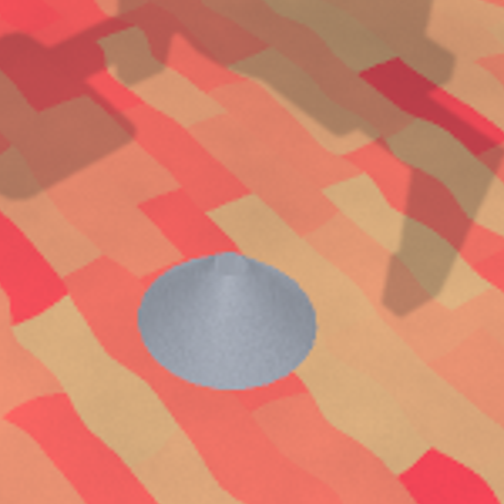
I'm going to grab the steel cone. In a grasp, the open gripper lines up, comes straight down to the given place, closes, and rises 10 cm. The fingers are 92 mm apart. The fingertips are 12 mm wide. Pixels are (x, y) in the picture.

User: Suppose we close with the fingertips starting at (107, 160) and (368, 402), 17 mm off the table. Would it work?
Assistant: No
